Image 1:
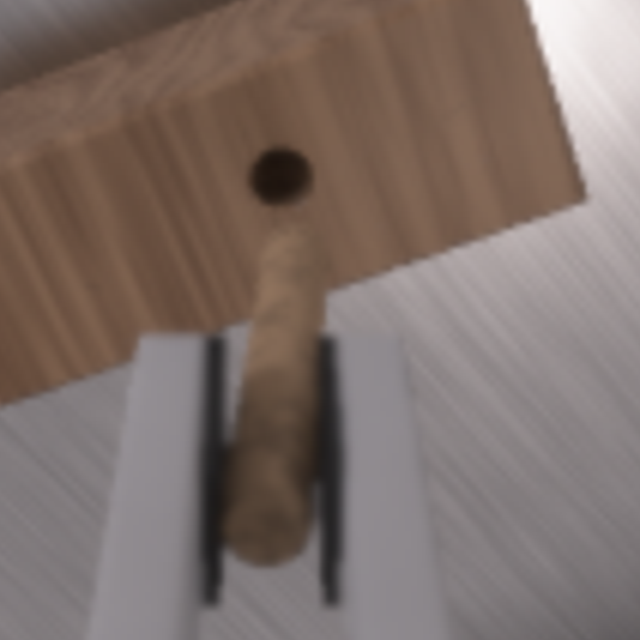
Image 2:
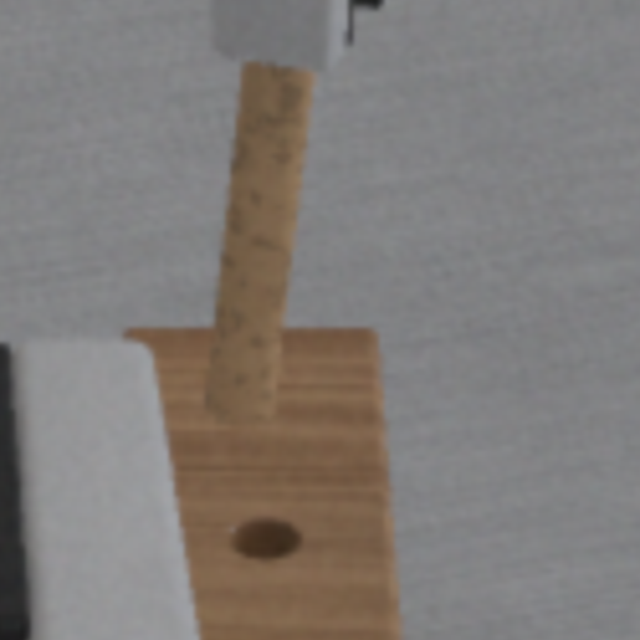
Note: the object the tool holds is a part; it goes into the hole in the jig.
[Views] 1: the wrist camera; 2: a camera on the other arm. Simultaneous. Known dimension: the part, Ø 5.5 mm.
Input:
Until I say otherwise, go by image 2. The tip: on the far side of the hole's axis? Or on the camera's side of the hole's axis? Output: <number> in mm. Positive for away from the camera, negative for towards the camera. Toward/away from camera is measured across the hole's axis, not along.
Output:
-0.4
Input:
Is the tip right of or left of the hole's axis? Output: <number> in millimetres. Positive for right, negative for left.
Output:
-2.4
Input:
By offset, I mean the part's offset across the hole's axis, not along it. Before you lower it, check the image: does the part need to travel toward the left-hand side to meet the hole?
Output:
No
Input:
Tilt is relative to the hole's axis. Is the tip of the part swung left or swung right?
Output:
It's swung left.
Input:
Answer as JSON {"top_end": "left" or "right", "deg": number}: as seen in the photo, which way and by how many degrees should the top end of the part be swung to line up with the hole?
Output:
{"top_end": "left", "deg": 5}
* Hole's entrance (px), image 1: [281, 179]
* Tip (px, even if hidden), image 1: [296, 252]
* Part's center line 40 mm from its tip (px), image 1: [272, 456]
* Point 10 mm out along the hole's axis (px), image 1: [282, 219]
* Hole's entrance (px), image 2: [264, 538]
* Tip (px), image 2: [238, 413]
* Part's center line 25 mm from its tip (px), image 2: [271, 130]
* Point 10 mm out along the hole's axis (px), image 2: [267, 435]
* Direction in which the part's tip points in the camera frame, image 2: [-0.04, 0.84, 0.55]
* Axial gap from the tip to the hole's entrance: 12.2 mm
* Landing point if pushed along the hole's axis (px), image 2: [235, 540]
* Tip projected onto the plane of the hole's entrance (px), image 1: [294, 202]
